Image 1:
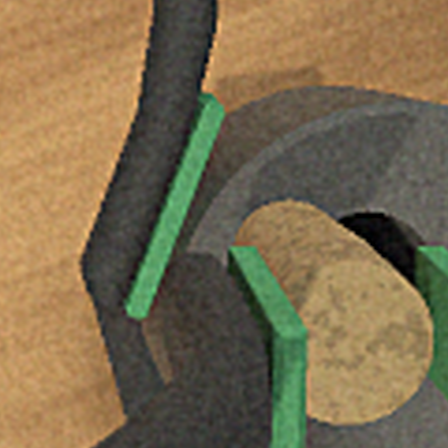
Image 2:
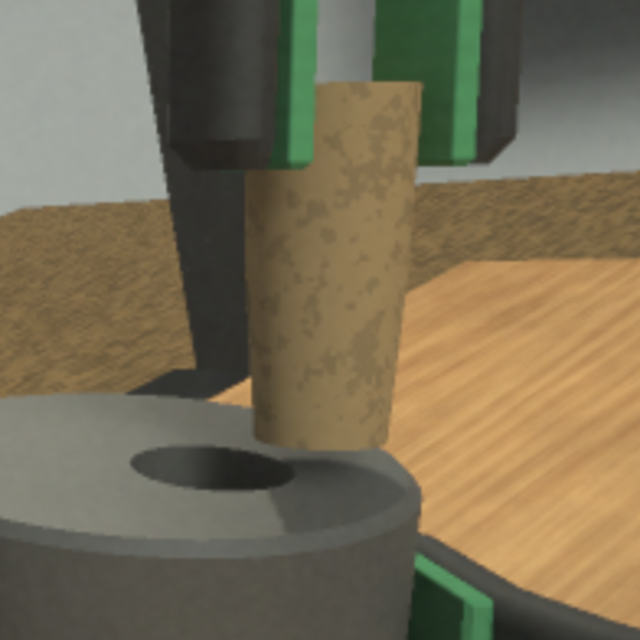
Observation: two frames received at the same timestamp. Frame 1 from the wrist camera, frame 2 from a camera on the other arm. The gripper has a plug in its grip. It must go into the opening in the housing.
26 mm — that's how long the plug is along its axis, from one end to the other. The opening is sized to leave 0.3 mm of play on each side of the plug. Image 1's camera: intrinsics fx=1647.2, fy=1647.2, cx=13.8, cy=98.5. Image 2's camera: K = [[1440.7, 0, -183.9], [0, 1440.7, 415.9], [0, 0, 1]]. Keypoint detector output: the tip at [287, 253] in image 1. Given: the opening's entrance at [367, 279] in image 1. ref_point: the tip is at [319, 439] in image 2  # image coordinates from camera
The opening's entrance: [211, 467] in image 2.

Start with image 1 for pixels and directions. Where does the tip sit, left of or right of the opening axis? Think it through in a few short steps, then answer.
Tip at [287, 253], opening at [367, 279]
Gap along the axis ≈ 2.2 mm
Pushed straight in, it lands at [282, 250]
Its miss has a component of 85.5 px left
Scale that way ≈ 11.06 px/mm
Offset = 85.5 / 11.06 = 7.7 mm
Final answer: Left
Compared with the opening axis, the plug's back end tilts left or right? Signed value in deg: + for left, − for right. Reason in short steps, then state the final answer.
Tip at [287, 253]
20 mm back along its center line: [332, 318]
If it were straight, that would be at [336, 292]
The difference has a component of 3.8 px left
At about 13.01 px/mm, that's 3.8 / 13.01 = 0.3 mm
Its back end leans asin(0.3 / 20) = 1° that way, so its tip points right
Final answer: 1
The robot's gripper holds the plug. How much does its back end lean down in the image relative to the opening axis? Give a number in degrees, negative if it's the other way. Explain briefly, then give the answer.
Tip at [287, 253]
20 mm back along its center line: [332, 318]
If it were straight, that would be at [336, 292]
The difference has a component of 25.8 px down in the image
At about 12.97 px/mm, that's 25.8 / 12.97 = 2.0 mm
Its back end leans asin(2.0 / 20) = 6° that way, so its tip points up in the image
Final answer: 6
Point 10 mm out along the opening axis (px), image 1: [395, 299]
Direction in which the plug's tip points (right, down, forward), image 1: [-0.01, -0.15, 0.99]
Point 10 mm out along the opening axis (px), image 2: [220, 340]
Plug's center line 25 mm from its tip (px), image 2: [331, 106]
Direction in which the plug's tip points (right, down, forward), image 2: [0.02, 0.99, 0.16]
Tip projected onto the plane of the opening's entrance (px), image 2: [317, 466]
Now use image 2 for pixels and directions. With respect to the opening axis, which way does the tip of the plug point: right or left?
Right
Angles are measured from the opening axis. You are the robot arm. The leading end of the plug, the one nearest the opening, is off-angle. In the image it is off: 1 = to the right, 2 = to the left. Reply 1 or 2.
1
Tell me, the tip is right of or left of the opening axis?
Right
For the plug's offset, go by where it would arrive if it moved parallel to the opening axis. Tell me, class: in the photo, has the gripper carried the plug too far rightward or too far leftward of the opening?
It has carried it too far rightward.
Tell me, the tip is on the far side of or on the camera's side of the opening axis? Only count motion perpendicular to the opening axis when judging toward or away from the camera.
Far side
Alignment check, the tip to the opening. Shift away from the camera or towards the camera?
Towards
